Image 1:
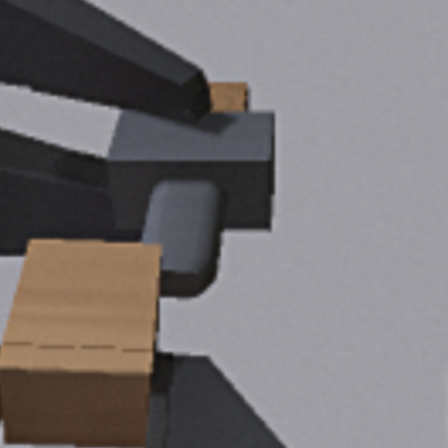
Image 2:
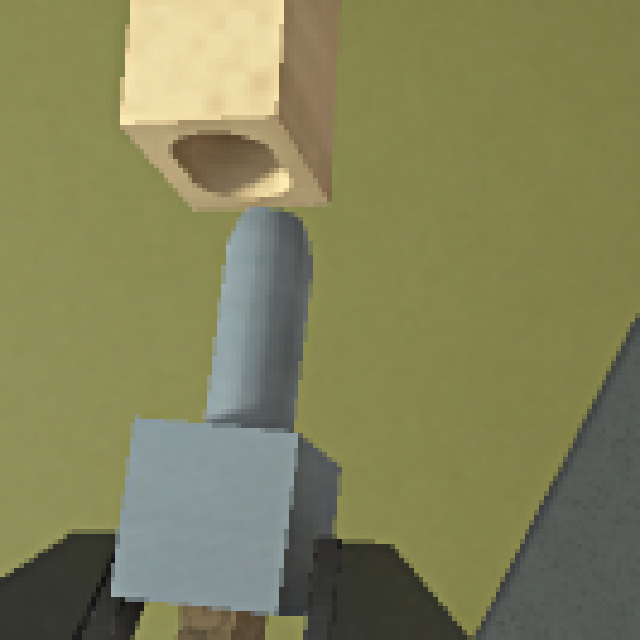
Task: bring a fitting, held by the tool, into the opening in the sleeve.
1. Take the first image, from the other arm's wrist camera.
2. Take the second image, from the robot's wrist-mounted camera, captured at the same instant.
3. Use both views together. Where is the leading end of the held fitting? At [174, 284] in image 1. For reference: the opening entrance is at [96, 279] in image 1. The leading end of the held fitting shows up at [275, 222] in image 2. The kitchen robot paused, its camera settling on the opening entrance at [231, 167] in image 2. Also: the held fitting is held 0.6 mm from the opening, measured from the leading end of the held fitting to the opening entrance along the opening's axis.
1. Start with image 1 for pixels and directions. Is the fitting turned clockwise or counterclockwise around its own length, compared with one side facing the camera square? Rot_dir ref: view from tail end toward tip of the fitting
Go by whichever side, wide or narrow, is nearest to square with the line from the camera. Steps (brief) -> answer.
Across its tip, its midline runs from [143, 284] to [205, 285]
Square to the camera, that would run from [143, 279] to [204, 290]
So it's rolled about 12° clockwise
Final answer: clockwise

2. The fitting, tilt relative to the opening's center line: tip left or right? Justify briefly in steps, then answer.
Tip at [174, 284]
30 mm back along its center line: [197, 156]
If it were straight, that would be at [180, 170]
The difference has a component of 14.3 px right
At about 6.28 px/mm, that's 14.3 / 6.28 = 2.3 mm
Its tail end leans asin(2.3 / 30) = 4° that way, so its tip points left
Final answer: left

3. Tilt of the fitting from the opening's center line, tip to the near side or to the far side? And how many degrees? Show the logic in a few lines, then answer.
Tip at [174, 284]
30 mm back along its center line: [197, 156]
If it were straight, that would be at [180, 170]
The difference has a component of 16.4 px to the near side
At about 5.52 px/mm, that's 16.4 / 5.52 = 3.0 mm
Its tail end leans asin(3.0 / 30) = 6° that way, so its tip points to the far side
Final answer: 6° to the far side

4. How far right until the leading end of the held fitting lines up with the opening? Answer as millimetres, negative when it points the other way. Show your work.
Tip at [174, 284], opening at [96, 279]
Gap along the axis ≈ 0.6 mm
Pushed straight in, it lands at [173, 287]
Its miss has a component of 77.5 px right
Scale that way ≈ 7.48 px/mm
Offset = 77.5 / 7.48 = 10.4 mm
Final answer: -10.4

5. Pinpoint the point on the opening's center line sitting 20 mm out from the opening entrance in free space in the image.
[110, 199]

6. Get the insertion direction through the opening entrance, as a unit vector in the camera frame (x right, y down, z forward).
[-0.02, 0.60, -0.80]

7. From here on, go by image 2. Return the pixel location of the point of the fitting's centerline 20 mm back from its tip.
[247, 449]

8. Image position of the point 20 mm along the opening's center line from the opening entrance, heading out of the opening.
[215, 409]

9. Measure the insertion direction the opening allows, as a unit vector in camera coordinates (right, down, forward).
[0.04, -0.97, 0.24]

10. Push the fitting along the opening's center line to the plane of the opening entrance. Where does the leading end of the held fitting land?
[276, 215]
